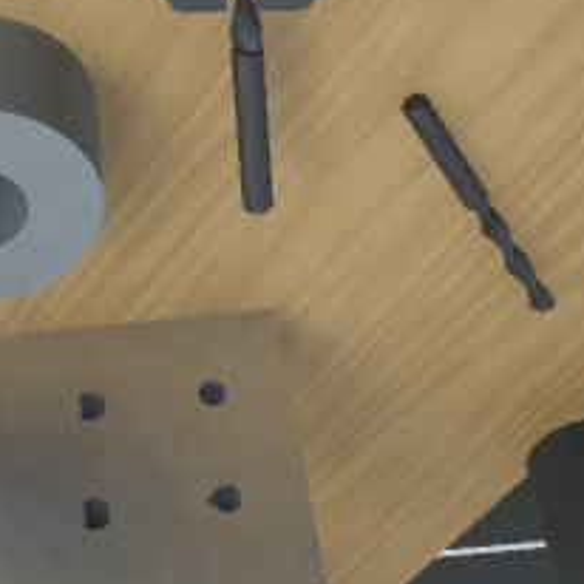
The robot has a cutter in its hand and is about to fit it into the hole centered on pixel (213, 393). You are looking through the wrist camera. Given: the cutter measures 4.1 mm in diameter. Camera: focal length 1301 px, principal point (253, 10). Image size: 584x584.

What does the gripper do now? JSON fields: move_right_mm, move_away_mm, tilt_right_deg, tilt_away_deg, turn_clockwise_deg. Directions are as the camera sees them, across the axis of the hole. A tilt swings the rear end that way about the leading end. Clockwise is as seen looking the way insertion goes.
{"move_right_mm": -6.3, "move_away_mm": -0.5, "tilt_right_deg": 4, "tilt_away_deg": -11, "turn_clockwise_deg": 0}
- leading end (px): (258, 207)
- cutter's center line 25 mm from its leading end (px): (246, 37)
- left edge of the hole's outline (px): (198, 393)
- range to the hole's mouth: 20.2 cm
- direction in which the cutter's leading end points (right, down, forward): [0.06, 0.91, 0.41]
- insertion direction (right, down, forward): [-0.01, 0.81, 0.58]
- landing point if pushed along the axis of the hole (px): (255, 390)
